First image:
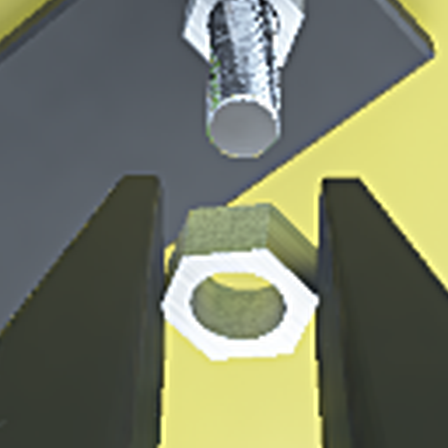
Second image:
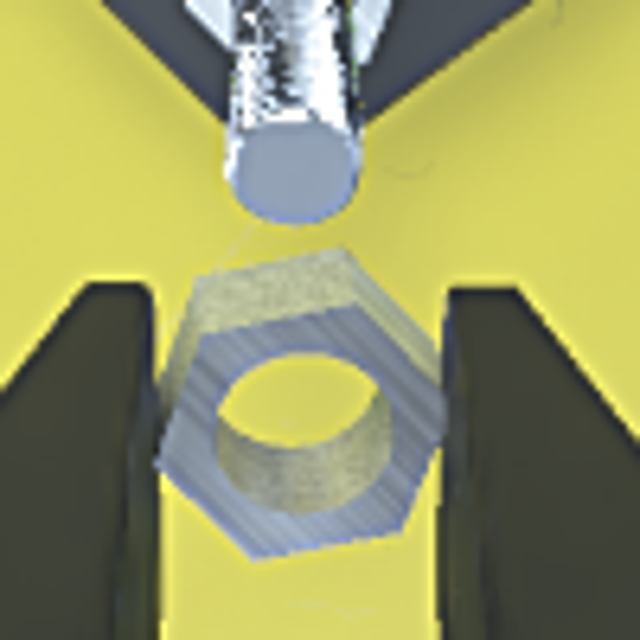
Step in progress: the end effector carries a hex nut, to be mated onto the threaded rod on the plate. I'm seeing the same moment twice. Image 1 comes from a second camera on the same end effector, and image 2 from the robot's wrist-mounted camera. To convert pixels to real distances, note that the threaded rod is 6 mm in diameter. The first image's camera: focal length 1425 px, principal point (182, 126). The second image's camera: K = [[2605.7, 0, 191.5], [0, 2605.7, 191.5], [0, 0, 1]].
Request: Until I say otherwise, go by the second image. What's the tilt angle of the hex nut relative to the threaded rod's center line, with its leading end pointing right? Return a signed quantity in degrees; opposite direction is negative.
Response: -4
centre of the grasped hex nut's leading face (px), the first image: (243, 255)
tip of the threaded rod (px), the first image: (243, 128)
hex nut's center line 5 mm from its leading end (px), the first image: (238, 305)
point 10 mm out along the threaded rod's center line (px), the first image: (243, 196)
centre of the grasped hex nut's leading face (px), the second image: (293, 370)
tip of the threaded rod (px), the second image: (294, 172)
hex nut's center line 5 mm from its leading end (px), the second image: (303, 434)
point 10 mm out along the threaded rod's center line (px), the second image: (293, 296)
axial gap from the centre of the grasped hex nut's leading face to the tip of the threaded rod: 16.4 mm
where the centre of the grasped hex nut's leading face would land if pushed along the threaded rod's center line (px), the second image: (294, 157)
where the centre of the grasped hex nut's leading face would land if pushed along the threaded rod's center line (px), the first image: (243, 136)
